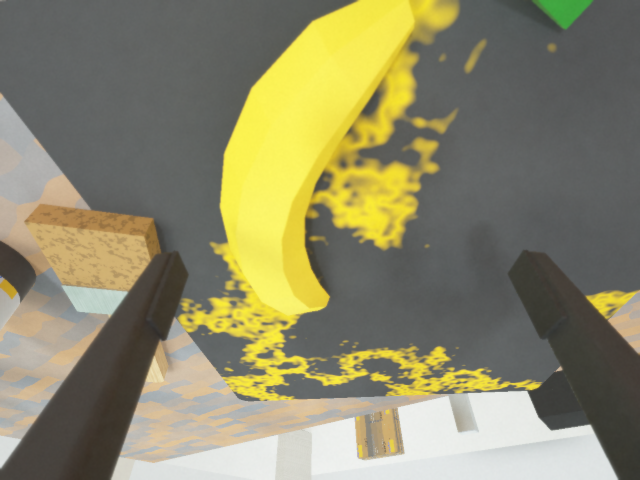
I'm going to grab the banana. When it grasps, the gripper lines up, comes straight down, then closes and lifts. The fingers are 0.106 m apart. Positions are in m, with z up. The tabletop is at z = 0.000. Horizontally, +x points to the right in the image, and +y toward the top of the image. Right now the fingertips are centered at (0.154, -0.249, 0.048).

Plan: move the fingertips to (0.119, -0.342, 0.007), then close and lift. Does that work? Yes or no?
No
